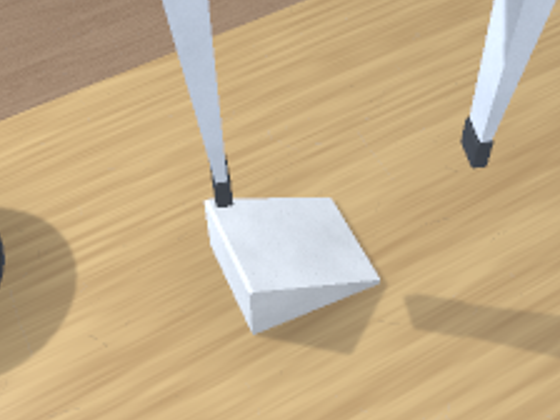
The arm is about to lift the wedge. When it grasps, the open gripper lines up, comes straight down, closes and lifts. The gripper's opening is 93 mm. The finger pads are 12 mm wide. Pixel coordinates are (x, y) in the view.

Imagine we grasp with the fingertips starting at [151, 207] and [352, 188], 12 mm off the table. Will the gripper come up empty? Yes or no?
Yes
